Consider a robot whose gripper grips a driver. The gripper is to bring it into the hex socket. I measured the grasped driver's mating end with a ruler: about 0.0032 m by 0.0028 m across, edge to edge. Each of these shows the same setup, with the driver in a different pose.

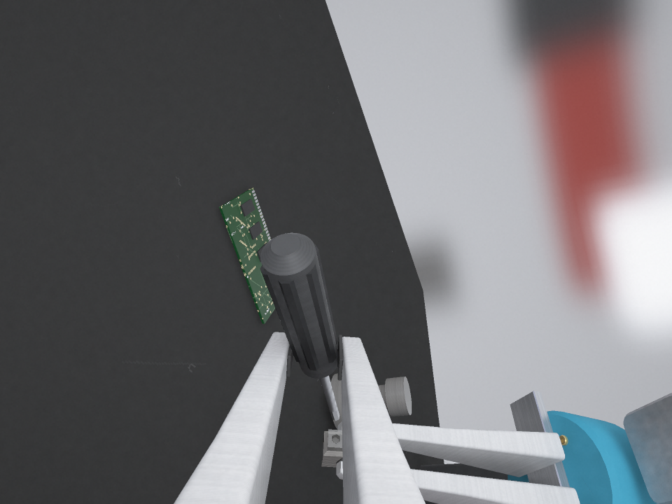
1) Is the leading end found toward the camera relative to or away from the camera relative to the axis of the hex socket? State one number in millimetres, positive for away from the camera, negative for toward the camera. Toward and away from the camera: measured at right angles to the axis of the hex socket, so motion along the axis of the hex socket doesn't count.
1
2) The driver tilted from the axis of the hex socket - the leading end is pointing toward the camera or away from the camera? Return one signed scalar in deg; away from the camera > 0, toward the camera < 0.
4
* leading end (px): x=335, y=417
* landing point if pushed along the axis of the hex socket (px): x=332, y=435

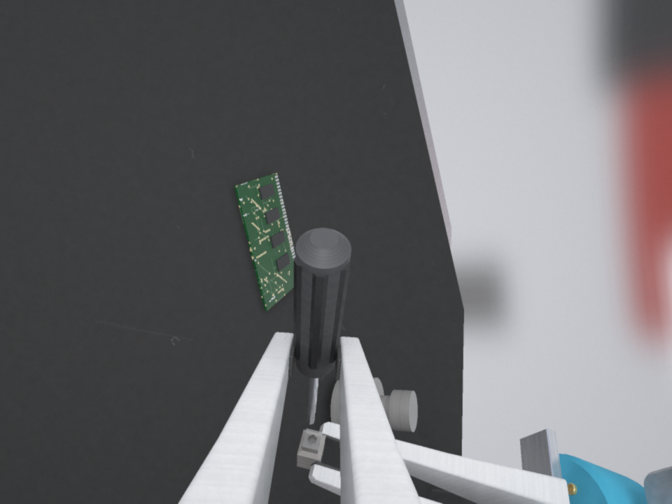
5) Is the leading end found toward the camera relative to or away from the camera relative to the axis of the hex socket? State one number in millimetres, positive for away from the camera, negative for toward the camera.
4
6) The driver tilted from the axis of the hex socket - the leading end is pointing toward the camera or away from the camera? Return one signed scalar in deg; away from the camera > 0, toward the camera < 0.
0
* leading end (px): x=310, y=420
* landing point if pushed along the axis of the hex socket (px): x=310, y=429
